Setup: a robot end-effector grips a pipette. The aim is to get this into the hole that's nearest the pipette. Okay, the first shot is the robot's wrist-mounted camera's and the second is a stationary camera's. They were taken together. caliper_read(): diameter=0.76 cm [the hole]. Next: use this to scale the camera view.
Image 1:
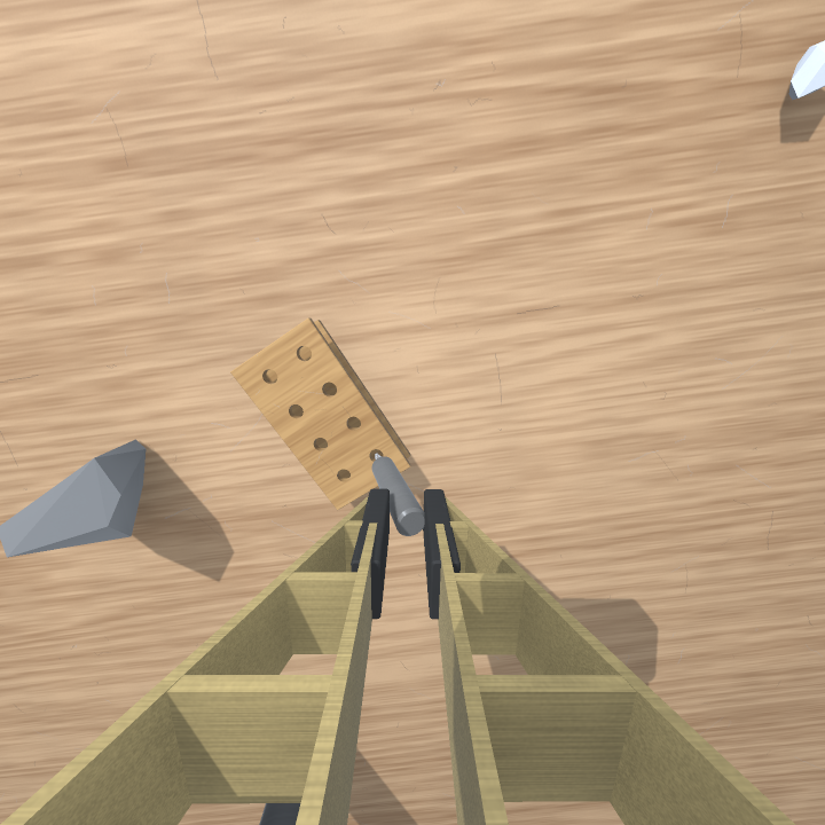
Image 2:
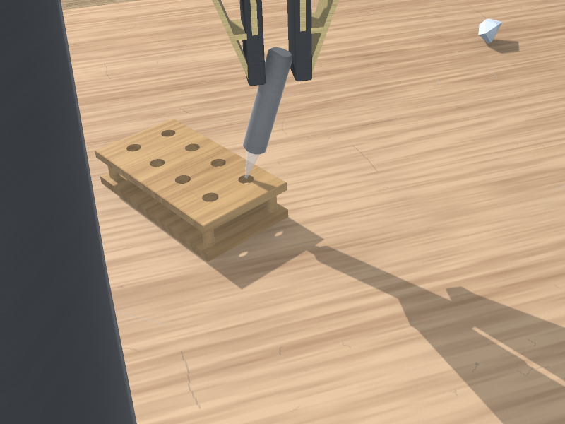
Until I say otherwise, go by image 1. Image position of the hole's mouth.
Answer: [376, 455]
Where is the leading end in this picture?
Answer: [376, 454]
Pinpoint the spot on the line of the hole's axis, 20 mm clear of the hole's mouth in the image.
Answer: [372, 471]
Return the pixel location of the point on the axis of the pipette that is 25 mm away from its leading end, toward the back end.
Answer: [386, 474]
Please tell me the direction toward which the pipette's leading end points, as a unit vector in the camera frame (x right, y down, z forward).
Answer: [-0.30, -0.24, 0.92]
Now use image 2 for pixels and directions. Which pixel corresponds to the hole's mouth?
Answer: [246, 179]
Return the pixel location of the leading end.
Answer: [246, 177]
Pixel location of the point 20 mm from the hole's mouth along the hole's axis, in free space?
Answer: [243, 142]
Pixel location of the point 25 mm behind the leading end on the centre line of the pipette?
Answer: [258, 131]
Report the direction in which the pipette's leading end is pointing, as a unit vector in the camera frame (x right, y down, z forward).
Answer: [-0.26, 0.81, 0.53]
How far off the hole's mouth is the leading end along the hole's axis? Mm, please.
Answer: 0.3 mm
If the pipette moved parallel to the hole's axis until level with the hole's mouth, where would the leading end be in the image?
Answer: [246, 178]
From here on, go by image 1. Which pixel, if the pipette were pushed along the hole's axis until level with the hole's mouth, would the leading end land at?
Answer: [376, 454]
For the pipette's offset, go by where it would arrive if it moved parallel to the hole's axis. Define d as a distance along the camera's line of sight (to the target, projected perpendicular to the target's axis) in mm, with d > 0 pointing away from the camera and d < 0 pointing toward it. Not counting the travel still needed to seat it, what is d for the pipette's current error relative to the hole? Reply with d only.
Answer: -1.0
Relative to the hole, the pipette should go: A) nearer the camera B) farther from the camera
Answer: B
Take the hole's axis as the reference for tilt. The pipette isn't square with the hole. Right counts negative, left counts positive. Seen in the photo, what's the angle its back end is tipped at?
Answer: -16.5°
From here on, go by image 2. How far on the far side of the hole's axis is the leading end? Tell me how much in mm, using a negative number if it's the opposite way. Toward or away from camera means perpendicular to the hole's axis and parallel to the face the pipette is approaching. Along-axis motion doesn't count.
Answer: 1.0
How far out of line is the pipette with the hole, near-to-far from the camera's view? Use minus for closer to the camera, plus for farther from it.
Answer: +1.0 mm
